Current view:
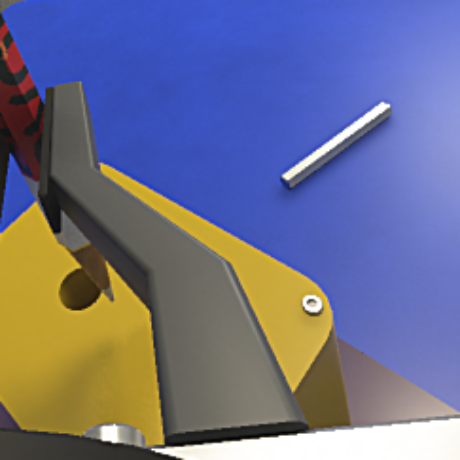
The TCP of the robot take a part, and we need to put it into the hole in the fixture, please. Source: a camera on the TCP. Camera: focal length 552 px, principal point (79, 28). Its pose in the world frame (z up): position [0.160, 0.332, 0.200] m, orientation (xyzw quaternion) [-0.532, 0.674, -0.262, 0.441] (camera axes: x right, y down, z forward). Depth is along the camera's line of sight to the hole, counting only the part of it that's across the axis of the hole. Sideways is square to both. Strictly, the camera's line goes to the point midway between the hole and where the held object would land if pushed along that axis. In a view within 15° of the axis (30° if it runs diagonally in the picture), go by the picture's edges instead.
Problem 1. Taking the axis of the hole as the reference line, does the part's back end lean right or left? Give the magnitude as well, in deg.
0°
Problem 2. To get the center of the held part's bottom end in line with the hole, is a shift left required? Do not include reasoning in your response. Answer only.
Yes
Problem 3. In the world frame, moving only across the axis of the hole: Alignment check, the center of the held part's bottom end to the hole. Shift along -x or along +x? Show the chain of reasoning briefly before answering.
Move right ≈ -5.4 mm, along [0.34, -0.94, 0.00]
Move to the far side ≈ 15.2 mm, along [0.94, 0.34, 0.00]
x: -5.4 × 0.34 + 15.2 × 0.94 = 12.5 mm
Answer: +x
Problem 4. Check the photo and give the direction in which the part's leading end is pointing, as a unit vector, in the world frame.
[-0.07, -0.03, -1.00]
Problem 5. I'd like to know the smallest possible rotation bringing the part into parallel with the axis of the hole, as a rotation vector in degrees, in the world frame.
[2, -4, 0]
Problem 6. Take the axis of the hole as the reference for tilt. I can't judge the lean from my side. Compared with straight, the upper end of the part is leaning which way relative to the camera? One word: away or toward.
away
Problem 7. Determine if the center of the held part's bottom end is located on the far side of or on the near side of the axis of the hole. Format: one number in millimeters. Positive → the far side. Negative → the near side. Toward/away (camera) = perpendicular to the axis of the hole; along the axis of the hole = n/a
-15.2
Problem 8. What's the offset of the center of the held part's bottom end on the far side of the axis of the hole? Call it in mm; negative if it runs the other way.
-15.2
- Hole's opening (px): (80, 288)
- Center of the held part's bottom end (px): (112, 299)
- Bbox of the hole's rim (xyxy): [58, 267, 103, 310]
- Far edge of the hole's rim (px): (72, 271)
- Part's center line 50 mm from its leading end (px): (27, 129)
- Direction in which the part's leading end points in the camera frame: [0.34, 0.84, 0.41]
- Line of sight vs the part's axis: 41°
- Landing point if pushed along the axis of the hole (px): (124, 325)
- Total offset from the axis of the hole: 16.1 mm
